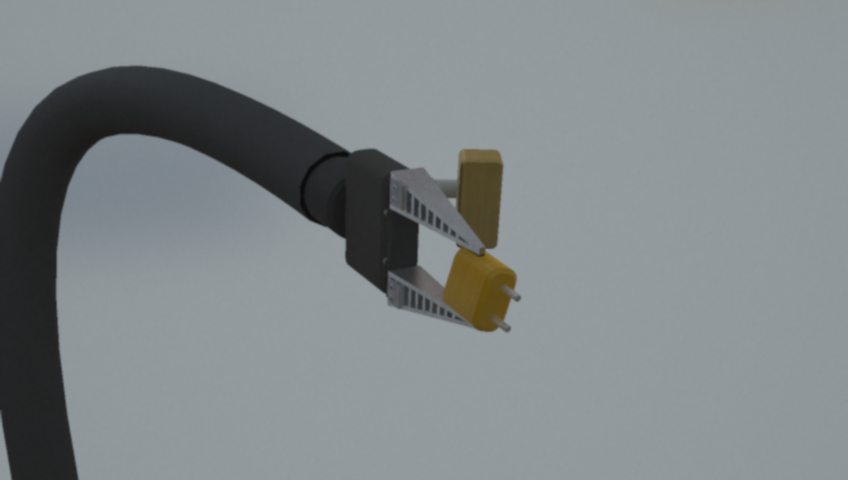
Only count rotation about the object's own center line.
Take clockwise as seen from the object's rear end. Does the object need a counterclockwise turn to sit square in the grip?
No
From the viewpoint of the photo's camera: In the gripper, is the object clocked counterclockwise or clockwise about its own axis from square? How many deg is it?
16° clockwise
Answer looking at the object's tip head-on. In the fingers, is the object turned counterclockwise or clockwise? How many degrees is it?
16° clockwise
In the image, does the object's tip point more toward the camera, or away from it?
Toward
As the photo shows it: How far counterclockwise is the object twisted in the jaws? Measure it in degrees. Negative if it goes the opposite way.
-16
